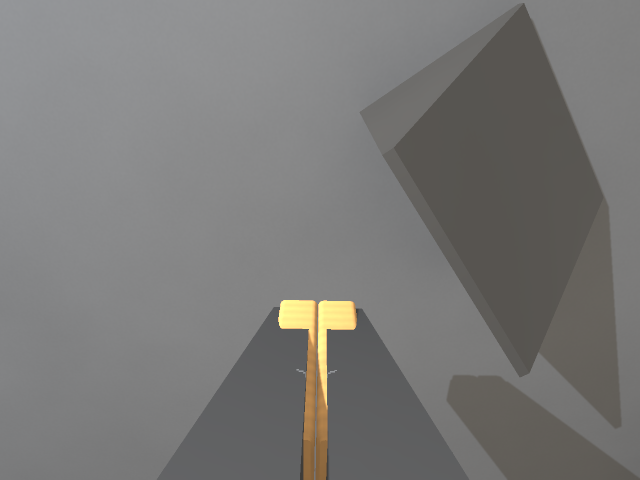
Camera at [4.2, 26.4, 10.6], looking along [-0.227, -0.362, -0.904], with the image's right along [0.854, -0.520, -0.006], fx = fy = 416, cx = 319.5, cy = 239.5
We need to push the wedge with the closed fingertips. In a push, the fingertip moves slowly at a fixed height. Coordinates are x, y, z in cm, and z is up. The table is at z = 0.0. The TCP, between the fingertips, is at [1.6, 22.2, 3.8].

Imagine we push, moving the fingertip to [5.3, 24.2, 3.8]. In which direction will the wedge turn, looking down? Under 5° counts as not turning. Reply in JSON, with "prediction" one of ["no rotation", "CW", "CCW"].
{"prediction": "CW"}

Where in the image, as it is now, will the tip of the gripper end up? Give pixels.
[454, 133]

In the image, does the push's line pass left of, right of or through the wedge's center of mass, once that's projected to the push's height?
Left of it
